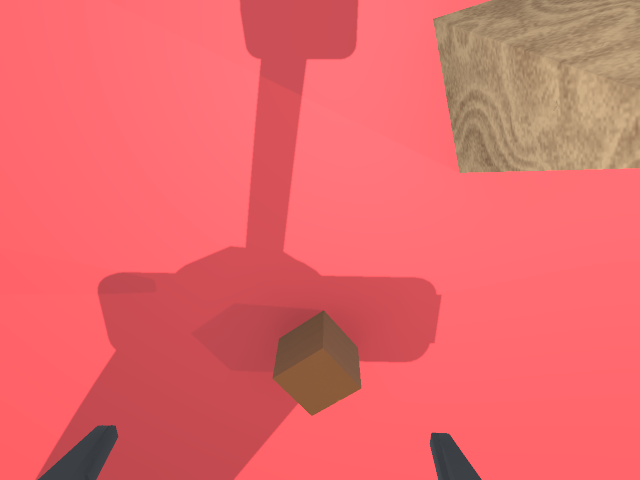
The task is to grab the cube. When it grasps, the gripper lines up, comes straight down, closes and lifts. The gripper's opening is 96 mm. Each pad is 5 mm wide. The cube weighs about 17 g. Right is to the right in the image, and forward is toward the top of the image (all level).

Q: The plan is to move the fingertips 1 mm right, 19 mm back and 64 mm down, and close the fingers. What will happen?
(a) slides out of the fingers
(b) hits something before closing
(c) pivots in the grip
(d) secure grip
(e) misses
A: d
